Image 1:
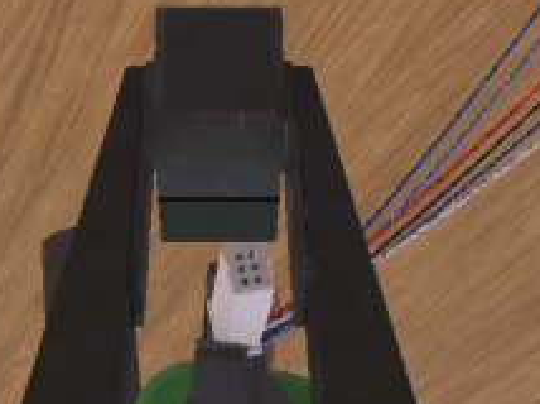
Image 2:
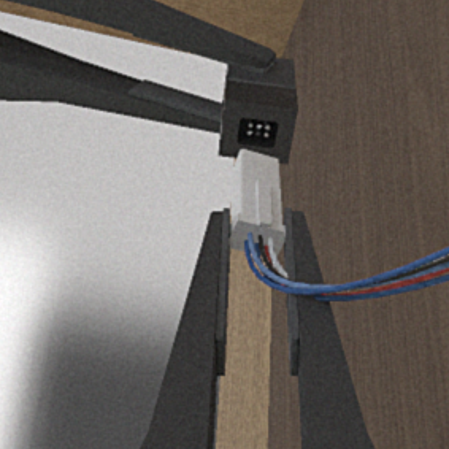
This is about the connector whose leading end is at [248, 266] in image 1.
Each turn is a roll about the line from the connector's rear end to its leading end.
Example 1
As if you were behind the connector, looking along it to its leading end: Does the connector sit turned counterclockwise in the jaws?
No

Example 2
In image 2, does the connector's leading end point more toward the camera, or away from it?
Away
